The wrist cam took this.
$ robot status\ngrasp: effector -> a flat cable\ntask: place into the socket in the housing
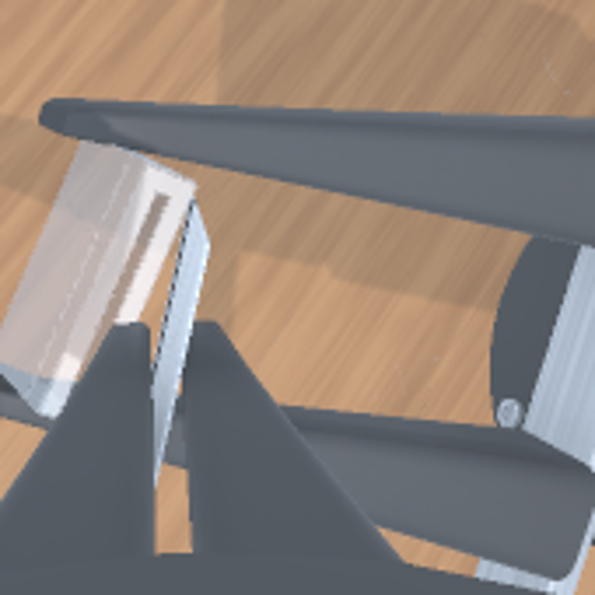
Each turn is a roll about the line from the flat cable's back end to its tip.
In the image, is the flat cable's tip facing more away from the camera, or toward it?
Away

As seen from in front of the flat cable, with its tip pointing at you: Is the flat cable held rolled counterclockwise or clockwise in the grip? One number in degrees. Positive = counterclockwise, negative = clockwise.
15
